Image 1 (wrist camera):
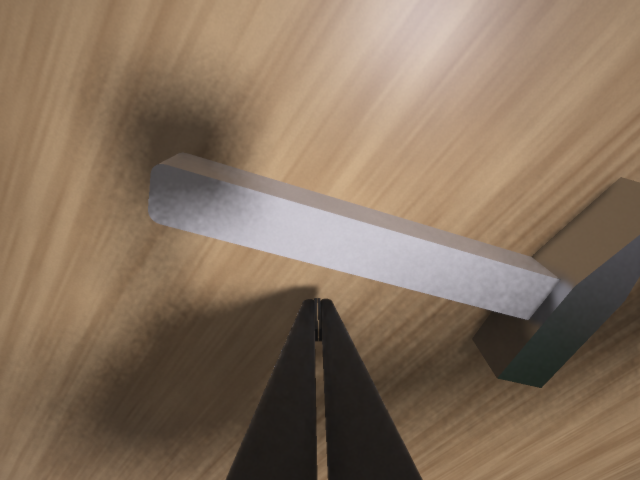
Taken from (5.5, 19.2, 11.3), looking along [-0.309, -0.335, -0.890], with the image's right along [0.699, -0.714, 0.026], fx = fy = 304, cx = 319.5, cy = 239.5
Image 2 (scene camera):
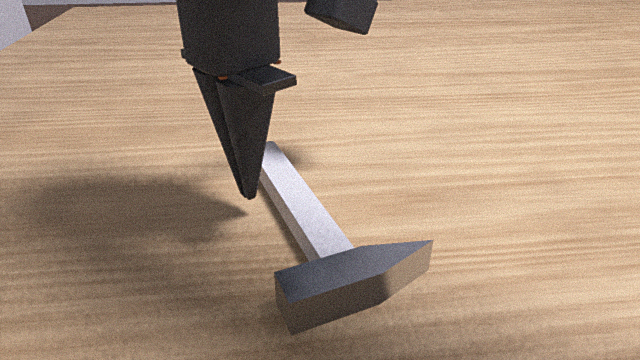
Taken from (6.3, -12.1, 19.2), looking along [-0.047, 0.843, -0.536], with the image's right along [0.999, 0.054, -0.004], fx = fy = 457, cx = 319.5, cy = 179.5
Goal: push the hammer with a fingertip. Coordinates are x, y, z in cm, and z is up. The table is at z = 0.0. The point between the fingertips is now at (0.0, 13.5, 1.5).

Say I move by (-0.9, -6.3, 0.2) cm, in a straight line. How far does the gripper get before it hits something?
All the way

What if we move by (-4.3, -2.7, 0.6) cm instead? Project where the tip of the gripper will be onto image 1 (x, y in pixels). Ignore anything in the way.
(294, 397)
